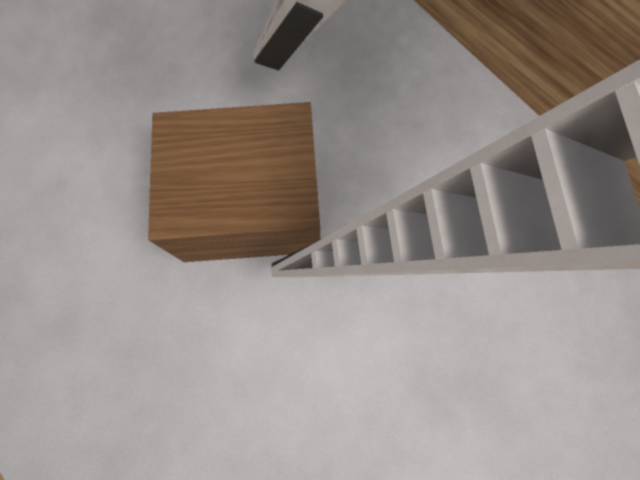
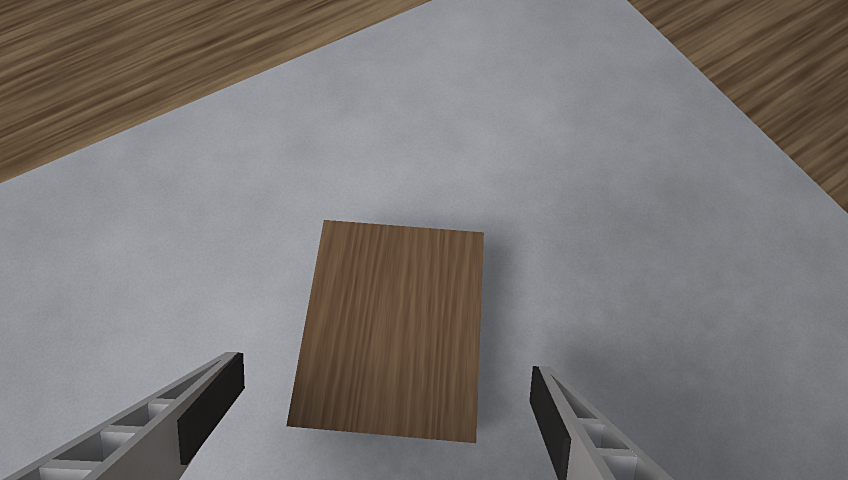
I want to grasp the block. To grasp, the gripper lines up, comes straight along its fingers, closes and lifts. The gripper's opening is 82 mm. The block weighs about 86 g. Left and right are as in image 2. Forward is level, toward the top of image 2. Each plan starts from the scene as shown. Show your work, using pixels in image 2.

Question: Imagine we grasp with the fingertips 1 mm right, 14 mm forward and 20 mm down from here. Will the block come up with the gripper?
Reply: Open fingertips: (273, 334) and (515, 345)
Their height above the table: 25 mm
Way in: clear.
The fingers overlap it by 24 mm from their tips.
Width at the pads: 54 mm
Once gripped, the pads press on it head-on.
Weight: about 86 g
Center of mass: (396, 334)
The pads can hold that.
Answer: Yes

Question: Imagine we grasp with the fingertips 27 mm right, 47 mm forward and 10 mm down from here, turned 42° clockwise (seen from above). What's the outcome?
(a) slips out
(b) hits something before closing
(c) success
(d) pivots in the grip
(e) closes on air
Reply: Open fingertips: (390, 165) and (567, 320)
Their height above the table: 36 mm
Way in: clear.
The fingers overlap it by 11 mm from their tips.
They meet a corner or a slope.
That's too steep for friction to hold.
Answer: a
